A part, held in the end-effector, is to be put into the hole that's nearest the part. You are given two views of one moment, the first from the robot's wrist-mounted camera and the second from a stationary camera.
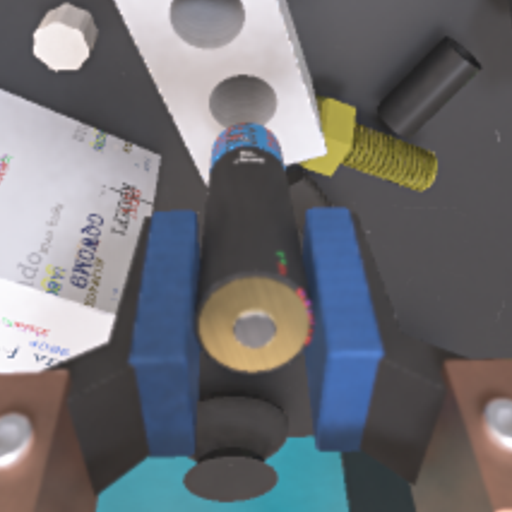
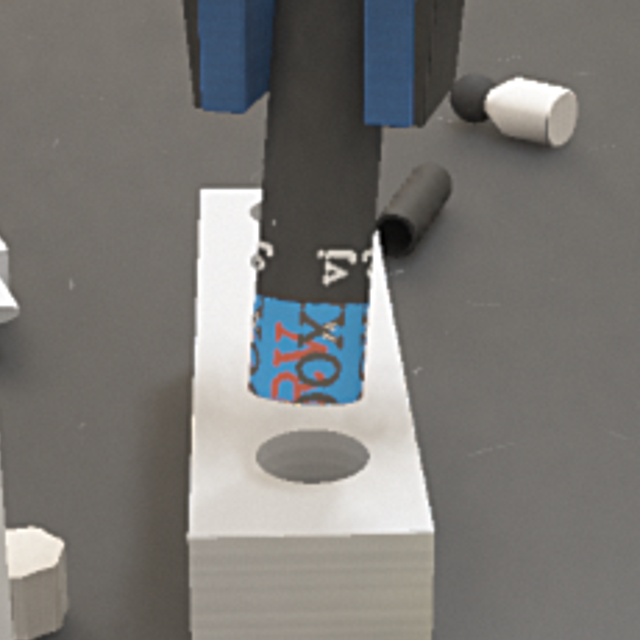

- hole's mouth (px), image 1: (243, 104)
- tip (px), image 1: (246, 155)
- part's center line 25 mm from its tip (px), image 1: (248, 200)
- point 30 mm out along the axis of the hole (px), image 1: (245, 177)
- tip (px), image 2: (305, 395)
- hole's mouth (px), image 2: (312, 455)
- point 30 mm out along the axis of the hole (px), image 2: (312, 288)
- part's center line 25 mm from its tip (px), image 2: (316, 239)
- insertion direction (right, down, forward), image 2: [0.01, 0.92, 0.39]
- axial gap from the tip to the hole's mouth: 0.014 m
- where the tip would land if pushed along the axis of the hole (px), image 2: (305, 474)
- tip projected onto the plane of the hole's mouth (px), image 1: (245, 122)
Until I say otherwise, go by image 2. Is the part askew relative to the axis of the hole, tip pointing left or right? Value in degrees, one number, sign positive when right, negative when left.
-4.3
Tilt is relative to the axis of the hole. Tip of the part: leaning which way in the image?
Left
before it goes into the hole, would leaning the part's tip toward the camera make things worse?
yes
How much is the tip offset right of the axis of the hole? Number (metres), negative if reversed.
-0.001
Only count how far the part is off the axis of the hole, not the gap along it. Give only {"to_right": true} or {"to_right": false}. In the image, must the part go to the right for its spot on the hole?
{"to_right": true}
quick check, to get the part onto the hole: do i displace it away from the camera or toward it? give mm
away from the camera, 6 mm
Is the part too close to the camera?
Yes.
